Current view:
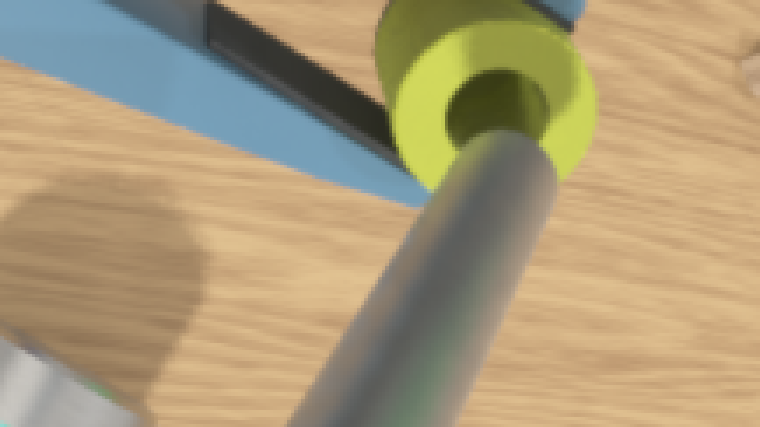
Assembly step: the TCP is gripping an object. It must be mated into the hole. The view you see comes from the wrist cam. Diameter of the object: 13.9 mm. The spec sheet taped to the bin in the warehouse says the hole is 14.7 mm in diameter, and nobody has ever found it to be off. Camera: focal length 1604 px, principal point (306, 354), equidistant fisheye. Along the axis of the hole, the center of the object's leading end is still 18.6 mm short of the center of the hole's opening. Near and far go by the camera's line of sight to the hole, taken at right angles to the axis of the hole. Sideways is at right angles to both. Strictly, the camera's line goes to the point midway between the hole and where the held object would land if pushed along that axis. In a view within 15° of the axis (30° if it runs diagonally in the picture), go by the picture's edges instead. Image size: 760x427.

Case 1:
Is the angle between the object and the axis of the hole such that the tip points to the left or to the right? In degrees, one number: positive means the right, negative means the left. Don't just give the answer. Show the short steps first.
Tip at (504, 181)
50 mm back along its center line: (409, 360)
If it were straight, that would be at (590, 405)
The difference has a component of 150.9 px to the left
At about 10.0 px/mm, that's 150.9 / 10.0 = 15.1 mm
Its rear end leans asin(15.1 / 50) = 18° that way, so its tip points to the right
Final answer: 18
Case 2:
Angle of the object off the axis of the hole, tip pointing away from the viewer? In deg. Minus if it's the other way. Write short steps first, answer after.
Tip at (504, 181)
50 mm back along its center line: (409, 360)
If it were straight, that would be at (590, 405)
The difference has a component of 87.5 px toward the viewer
At about 8.2 px/mm, that's 87.5 / 8.2 = 10.7 mm
Its rear end leans asin(10.7 / 50) = 12° that way, so its tip points away from the viewer
Final answer: 12
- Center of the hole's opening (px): (497, 117)
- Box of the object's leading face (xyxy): [451, 130, 558, 232]
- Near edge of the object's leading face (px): (488, 131)
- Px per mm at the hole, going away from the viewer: 6.5
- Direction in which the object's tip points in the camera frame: [0.30, -0.45, 0.84]
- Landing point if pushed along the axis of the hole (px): (480, 121)
